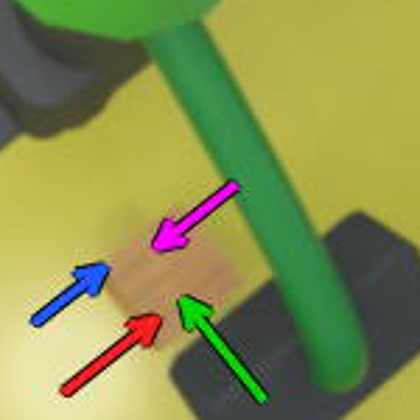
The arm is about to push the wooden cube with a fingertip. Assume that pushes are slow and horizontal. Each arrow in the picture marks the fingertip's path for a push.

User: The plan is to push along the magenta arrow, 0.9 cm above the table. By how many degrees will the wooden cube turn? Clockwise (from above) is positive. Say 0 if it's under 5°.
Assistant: -17
